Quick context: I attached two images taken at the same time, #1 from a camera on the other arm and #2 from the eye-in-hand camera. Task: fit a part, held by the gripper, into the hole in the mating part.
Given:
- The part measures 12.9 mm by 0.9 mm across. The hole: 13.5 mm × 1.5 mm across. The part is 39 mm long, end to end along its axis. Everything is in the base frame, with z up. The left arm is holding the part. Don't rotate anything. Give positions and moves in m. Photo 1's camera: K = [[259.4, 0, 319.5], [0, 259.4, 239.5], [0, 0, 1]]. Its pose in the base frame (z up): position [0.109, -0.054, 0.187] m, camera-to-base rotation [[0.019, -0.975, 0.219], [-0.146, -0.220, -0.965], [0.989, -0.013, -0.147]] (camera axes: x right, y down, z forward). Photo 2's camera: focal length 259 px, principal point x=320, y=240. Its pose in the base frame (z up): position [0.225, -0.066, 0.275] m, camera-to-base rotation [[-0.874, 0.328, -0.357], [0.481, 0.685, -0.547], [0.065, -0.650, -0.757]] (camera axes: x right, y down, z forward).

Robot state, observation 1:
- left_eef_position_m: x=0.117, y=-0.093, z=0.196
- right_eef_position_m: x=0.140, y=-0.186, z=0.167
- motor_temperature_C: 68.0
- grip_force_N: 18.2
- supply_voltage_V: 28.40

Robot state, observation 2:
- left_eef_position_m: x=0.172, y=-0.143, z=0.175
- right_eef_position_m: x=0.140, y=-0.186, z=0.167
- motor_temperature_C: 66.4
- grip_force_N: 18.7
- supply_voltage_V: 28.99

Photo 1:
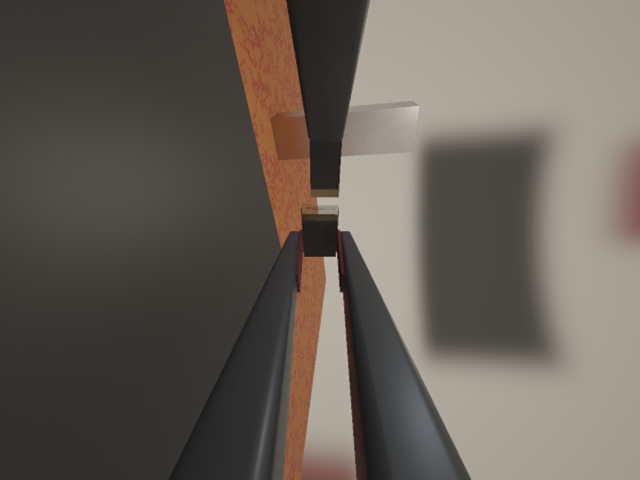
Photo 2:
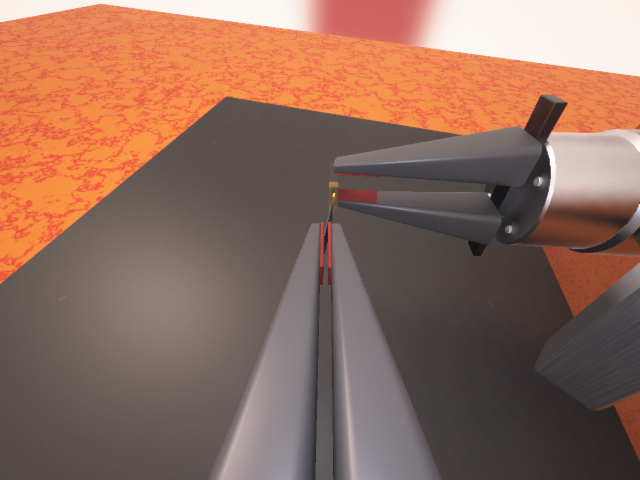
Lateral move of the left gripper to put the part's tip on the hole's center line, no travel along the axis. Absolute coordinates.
x=0.172, y=-0.143, z=0.173
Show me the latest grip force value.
18.7 N
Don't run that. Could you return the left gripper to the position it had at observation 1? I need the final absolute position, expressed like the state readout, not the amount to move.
x=0.117, y=-0.093, z=0.196
